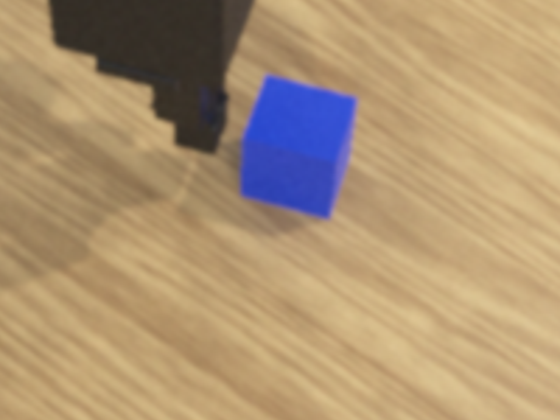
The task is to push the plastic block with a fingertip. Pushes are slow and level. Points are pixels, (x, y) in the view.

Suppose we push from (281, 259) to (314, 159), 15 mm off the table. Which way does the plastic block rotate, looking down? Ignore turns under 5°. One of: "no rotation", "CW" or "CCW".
CCW
